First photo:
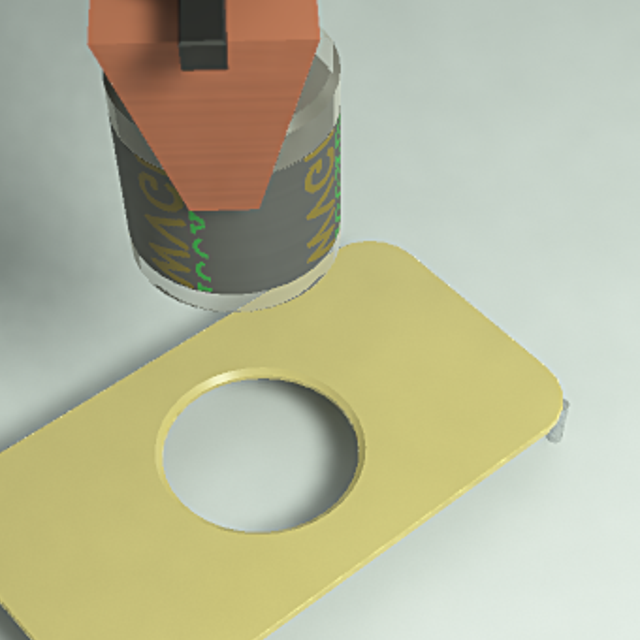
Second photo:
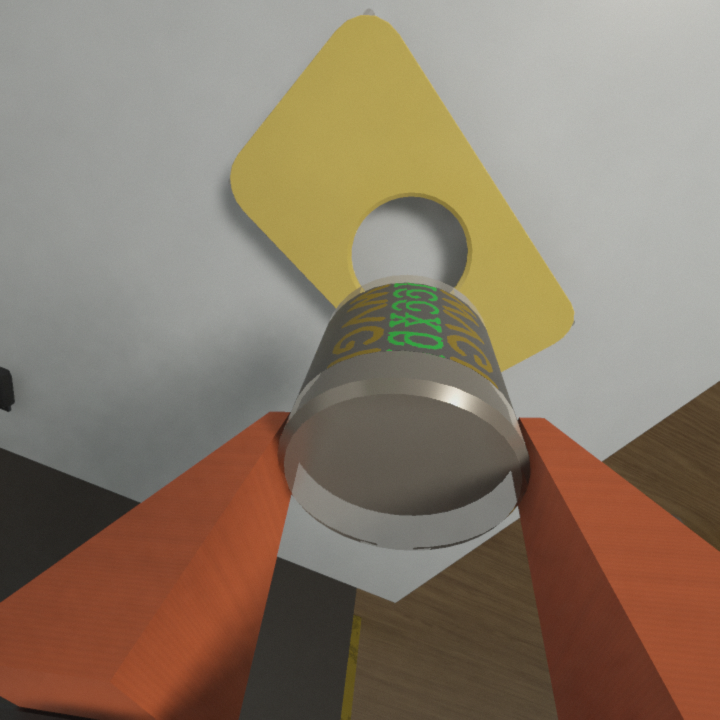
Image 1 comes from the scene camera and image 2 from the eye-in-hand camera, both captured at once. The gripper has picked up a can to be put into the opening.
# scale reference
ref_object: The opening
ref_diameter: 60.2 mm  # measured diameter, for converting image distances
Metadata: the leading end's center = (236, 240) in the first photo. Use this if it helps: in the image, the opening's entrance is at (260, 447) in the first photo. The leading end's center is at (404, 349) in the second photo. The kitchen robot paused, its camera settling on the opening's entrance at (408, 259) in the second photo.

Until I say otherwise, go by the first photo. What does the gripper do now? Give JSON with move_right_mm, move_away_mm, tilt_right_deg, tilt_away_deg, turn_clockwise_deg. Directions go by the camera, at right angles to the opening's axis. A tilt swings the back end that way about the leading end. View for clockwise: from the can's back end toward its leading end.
{"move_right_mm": 2.0, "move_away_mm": -0.1, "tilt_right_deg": 0, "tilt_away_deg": 0, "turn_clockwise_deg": 0}
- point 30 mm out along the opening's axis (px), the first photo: (255, 383)
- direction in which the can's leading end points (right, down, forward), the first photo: [-0.04, 0.53, 0.85]
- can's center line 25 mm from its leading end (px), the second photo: (402, 397)
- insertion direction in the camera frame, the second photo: [0.12, -0.55, 0.83]
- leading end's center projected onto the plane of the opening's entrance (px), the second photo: (408, 263)
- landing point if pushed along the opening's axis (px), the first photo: (254, 447)
